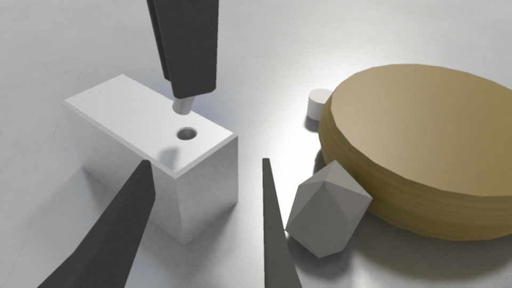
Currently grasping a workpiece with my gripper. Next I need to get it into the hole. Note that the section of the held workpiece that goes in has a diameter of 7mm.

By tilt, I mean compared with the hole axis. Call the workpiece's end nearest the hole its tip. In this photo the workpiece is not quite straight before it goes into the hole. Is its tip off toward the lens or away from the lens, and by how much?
Away from the lens, 13°

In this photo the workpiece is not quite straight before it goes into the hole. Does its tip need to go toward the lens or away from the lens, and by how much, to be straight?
Toward the lens, 13°

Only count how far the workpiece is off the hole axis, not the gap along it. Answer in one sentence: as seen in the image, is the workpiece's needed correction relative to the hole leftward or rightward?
Its needed correction is rightward.

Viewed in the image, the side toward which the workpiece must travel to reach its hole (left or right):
Right

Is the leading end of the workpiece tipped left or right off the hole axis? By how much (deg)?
17 degrees left

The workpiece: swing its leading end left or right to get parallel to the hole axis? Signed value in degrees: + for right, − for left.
17
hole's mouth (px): (186, 133)
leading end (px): (181, 108)
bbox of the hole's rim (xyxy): [176, 127, 196, 139]
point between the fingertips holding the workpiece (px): (189, 85)
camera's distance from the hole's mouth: 16.1 cm
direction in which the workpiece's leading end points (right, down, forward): [-0.34, 0.62, 0.71]
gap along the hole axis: 0.011 m
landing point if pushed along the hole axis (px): (184, 132)
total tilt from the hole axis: 21 degrees
